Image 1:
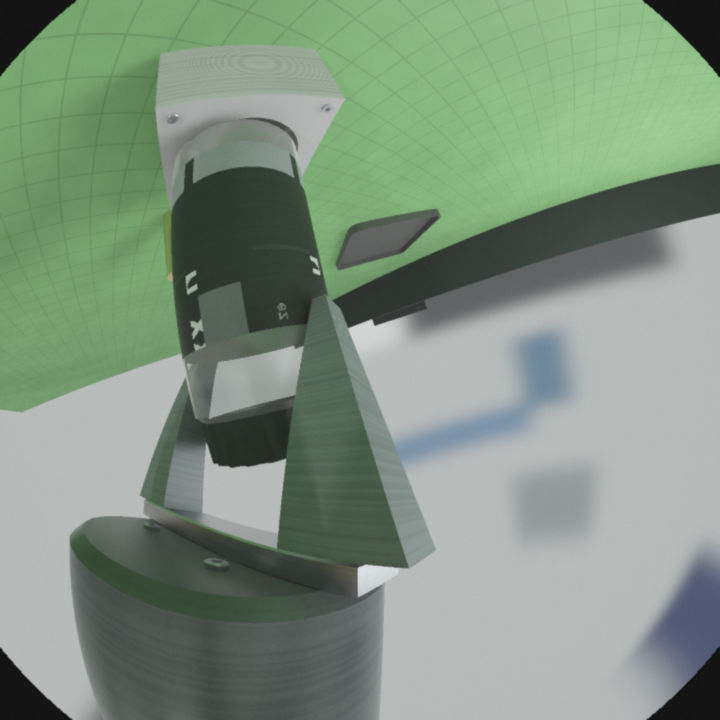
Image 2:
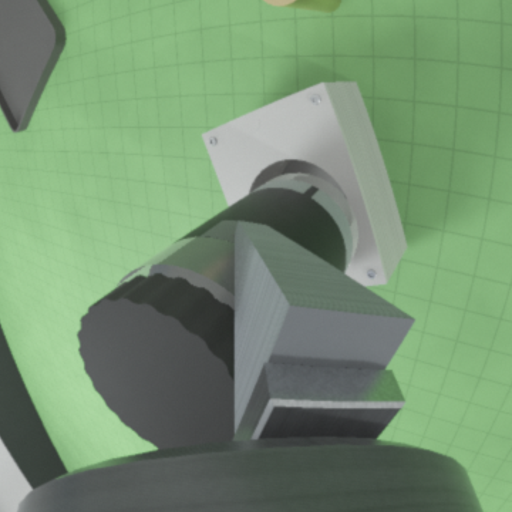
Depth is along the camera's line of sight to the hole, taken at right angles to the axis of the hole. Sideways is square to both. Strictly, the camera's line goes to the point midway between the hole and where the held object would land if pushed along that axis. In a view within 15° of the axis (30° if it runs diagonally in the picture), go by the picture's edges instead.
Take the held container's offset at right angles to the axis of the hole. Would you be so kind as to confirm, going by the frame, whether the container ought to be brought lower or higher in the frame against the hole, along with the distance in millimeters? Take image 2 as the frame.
Higher, 5.7 mm

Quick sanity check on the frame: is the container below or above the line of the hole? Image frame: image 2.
Below

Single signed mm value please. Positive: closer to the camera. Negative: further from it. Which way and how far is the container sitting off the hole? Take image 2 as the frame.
1.4

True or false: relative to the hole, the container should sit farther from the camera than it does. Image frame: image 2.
True

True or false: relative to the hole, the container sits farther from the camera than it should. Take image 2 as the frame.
False

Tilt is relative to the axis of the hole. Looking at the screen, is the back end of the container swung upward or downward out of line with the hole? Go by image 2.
downward

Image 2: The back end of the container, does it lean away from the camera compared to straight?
No
